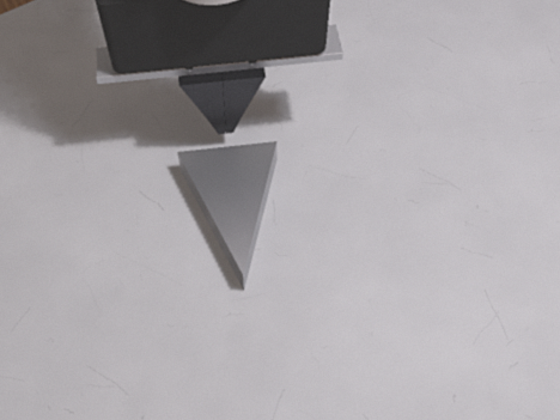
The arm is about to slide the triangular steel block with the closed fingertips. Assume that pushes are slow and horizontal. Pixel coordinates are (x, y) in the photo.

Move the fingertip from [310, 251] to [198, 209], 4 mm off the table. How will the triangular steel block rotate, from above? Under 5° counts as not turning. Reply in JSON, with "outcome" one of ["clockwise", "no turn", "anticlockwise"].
{"outcome": "clockwise"}

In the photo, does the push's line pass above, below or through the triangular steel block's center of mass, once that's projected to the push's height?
Below it

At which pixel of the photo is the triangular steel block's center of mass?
[232, 195]

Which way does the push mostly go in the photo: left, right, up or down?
left
